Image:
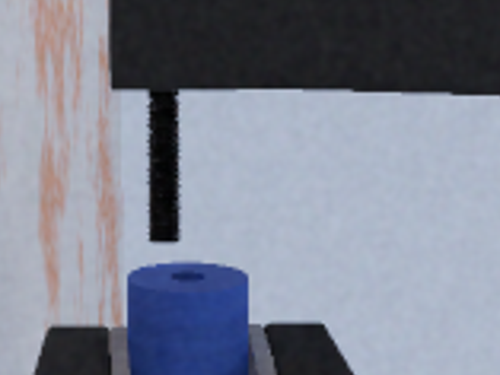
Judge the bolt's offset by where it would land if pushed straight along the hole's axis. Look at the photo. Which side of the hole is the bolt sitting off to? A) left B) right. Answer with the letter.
A

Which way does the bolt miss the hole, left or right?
left
